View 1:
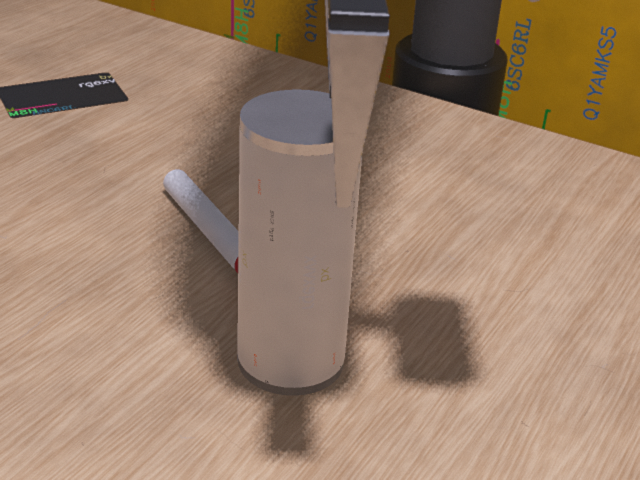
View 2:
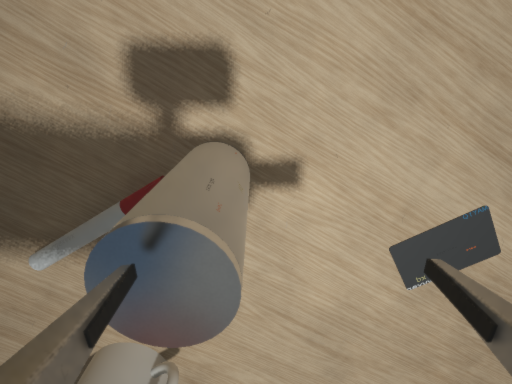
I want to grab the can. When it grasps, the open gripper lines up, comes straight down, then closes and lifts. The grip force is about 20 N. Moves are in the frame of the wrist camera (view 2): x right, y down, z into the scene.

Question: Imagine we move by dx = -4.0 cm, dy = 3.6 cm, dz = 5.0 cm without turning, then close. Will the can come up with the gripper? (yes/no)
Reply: no

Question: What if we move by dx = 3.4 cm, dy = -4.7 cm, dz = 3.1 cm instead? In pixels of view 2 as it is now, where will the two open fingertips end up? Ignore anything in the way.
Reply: [250, 135] and [459, 130]

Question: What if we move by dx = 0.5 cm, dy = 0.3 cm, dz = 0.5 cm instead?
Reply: [159, 274] and [432, 269]

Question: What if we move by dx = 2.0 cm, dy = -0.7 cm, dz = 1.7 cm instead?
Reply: [211, 236] and [451, 232]
